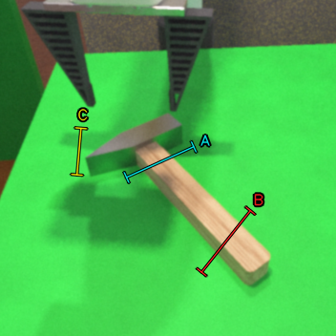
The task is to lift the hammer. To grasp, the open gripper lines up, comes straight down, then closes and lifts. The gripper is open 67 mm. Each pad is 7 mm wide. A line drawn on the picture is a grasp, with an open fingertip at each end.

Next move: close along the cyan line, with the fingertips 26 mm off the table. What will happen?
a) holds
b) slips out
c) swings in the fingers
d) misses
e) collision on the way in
d
